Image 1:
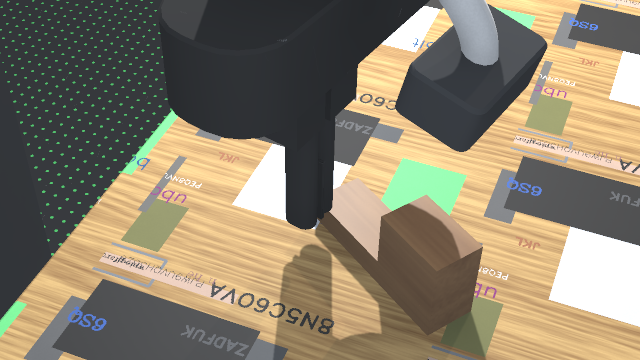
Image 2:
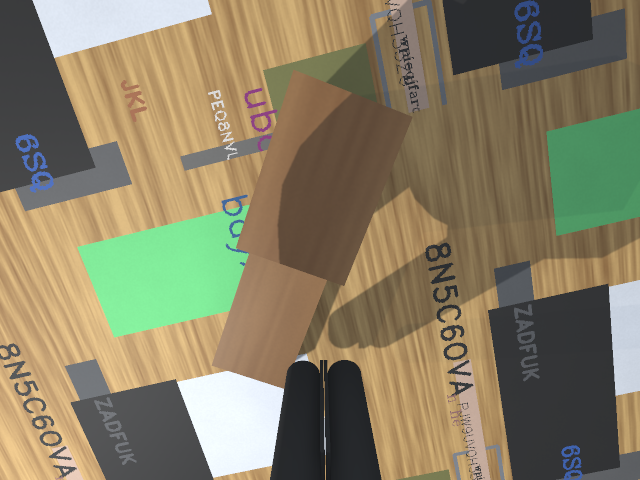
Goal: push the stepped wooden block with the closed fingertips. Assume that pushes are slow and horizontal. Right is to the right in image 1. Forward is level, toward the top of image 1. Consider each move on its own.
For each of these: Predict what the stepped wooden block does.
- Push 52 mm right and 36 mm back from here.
It slides, and turns counterclockwise by about 20° (seen from above).
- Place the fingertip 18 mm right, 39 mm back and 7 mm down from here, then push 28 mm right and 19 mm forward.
It slides, and turns clockwise by about 40° (seen from above).
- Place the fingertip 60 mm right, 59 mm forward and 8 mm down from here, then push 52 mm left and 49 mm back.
It slides, and turns counterclockwise by about 30° (seen from above).
